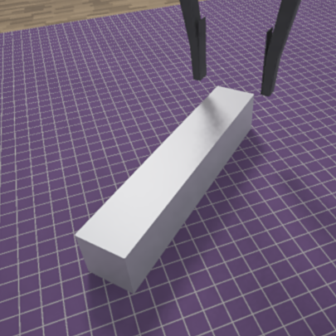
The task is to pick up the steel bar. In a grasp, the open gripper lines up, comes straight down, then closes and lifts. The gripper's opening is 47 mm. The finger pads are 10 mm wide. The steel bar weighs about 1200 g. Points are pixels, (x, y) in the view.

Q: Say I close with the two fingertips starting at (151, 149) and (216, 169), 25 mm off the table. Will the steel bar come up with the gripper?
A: Yes
